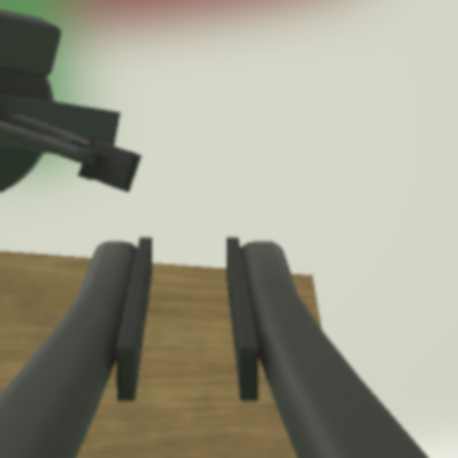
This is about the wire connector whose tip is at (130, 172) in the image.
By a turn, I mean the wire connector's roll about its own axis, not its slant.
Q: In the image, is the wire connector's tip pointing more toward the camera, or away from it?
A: toward
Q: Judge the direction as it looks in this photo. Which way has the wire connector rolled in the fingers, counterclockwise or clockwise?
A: clockwise
